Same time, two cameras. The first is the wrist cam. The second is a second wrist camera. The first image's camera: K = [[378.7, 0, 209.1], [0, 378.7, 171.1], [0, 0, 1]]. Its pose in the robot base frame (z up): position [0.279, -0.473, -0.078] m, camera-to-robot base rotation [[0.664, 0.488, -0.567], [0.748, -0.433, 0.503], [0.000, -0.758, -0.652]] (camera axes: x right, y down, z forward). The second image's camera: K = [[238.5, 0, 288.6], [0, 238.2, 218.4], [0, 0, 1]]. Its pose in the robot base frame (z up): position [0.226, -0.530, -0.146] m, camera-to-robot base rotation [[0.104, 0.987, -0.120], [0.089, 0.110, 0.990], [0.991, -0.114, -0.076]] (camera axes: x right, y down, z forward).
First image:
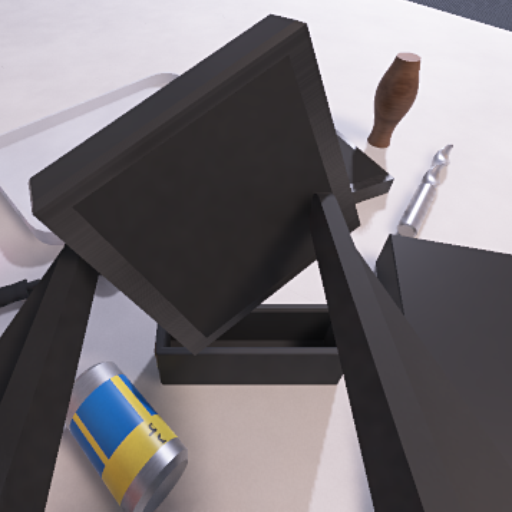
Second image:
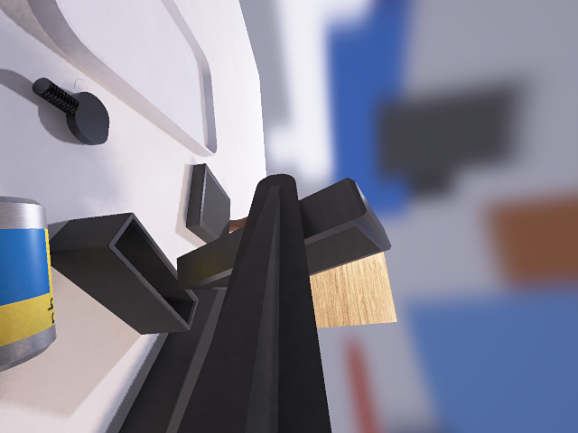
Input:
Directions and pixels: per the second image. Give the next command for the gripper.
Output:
Tilt the gripped battery pack's rear end 12.4° toward the bottom of the picture and 20.6° to the far side, pivoting on its leading end. Roll it 28.0° clockwise, as seen from its rear end. Move the gripped battery pack 2 mm toward the top of the picture and 3 mm to the near side. Then push it straight in.
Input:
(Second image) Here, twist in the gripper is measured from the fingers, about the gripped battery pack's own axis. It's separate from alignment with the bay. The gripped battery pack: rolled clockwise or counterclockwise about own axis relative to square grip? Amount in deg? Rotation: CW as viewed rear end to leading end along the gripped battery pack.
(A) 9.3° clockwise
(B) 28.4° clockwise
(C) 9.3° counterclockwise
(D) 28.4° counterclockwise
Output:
D
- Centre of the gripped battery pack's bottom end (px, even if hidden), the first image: (270, 277)
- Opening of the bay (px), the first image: (252, 327)
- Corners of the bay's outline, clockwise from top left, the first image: (166, 310), (335, 310), (345, 345), (163, 345)
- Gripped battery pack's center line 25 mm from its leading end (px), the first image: (244, 234)
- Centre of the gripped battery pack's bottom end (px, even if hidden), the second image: (232, 277)
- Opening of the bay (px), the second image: (165, 279)
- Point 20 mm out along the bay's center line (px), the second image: (203, 276)
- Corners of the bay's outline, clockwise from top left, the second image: (133, 221), (195, 301), (189, 323), (116, 245)
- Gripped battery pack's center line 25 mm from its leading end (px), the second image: (273, 262)
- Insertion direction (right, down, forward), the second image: [-0.99, 0.11, 0.08]
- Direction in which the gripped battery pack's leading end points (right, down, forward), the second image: [-0.85, 0.38, 0.36]
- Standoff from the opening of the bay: 34 mm
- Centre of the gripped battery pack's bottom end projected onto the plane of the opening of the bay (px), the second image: (168, 283)
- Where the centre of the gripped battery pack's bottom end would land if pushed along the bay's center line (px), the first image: (261, 327)
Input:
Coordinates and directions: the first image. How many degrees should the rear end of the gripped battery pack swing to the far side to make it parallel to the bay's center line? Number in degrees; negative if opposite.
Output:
+8.2
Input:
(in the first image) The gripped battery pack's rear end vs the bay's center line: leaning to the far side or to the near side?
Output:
Near side
